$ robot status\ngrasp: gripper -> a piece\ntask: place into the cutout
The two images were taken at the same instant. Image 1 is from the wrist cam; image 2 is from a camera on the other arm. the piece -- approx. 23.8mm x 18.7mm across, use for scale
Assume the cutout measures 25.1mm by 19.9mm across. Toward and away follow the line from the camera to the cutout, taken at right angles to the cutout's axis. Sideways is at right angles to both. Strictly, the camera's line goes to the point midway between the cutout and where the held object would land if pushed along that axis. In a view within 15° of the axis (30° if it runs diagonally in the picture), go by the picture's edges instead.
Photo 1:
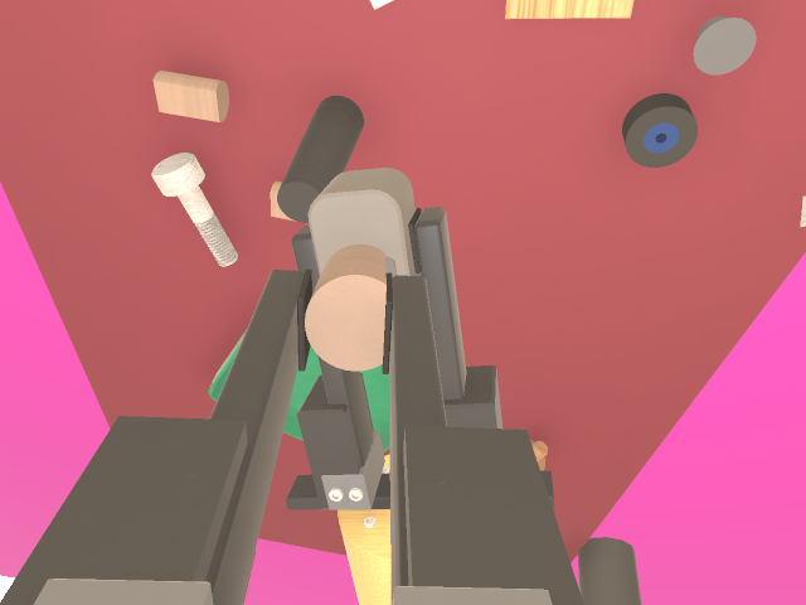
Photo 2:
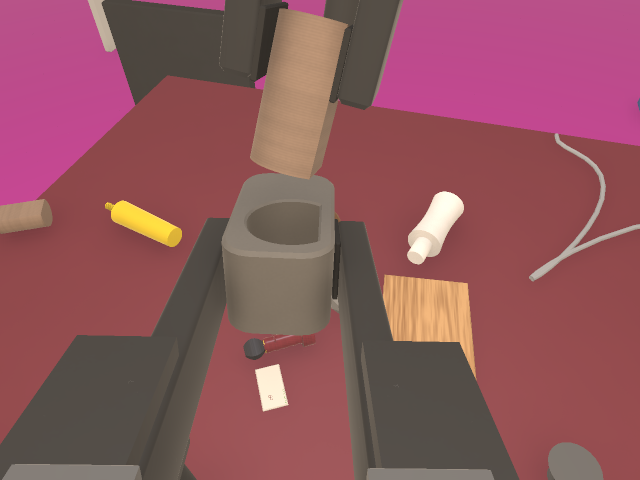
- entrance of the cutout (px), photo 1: (374, 291)
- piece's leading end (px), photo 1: (360, 284)
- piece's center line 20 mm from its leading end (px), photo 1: (358, 303)
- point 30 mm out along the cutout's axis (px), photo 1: (354, 340)
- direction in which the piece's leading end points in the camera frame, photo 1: [-0.03, -0.28, 0.96]
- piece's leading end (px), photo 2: (292, 165)
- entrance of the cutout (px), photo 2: (292, 220)
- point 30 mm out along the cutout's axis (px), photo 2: (292, 111)
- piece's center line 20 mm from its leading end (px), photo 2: (309, 92)
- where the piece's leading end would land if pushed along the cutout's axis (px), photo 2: (292, 205)
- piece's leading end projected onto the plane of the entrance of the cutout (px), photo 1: (368, 267)

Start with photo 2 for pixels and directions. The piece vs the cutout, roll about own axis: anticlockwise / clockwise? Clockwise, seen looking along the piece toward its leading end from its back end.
clockwise

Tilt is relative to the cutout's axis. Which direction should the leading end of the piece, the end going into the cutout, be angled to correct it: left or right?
right

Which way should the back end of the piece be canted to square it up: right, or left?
It should be canted left.

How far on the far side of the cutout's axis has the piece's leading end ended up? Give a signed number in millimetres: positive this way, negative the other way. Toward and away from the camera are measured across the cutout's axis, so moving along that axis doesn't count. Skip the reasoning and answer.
8.6

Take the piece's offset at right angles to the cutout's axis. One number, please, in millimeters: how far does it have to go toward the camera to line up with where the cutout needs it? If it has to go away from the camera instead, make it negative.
+8.6 mm

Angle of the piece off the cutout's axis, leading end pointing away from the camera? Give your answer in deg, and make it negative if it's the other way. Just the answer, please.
-9.4

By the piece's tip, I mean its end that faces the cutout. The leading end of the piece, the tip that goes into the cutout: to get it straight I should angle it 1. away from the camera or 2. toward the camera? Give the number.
1

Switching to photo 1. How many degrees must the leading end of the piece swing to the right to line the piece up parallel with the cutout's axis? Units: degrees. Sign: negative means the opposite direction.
5.1

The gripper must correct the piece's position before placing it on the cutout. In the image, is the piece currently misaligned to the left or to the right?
To the left
